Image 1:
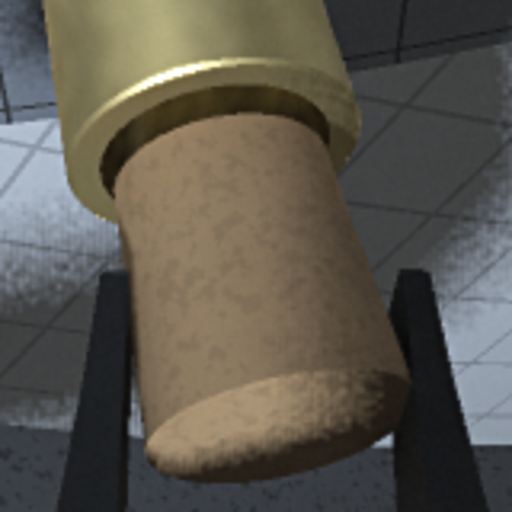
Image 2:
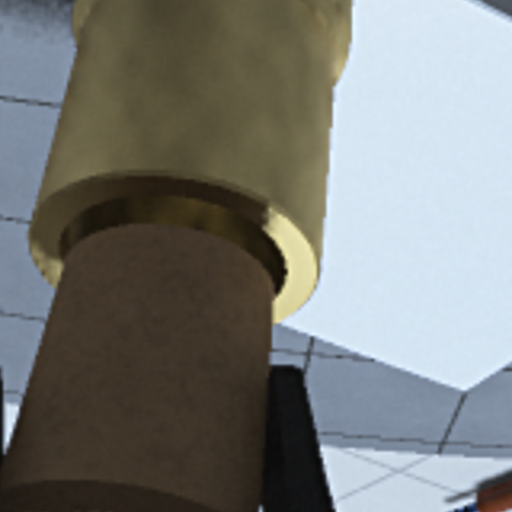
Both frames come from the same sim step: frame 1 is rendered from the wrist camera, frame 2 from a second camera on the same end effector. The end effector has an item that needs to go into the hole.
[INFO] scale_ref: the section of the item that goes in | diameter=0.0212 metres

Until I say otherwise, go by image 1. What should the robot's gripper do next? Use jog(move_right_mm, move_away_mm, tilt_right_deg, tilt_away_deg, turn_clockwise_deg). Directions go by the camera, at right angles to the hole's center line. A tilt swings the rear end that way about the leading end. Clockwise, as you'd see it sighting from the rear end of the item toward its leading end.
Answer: jog(0.0, 0.0, 0, 0, 0)
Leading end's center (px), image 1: [221, 179]
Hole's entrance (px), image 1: [216, 157]
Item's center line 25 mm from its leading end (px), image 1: [279, 418]
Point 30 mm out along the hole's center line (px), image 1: [285, 443]
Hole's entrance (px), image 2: [172, 264]
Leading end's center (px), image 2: [167, 286]
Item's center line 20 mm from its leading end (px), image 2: [133, 473]
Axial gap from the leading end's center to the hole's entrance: 3 mm
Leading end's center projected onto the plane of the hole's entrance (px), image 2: [171, 264]
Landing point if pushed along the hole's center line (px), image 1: [216, 157]
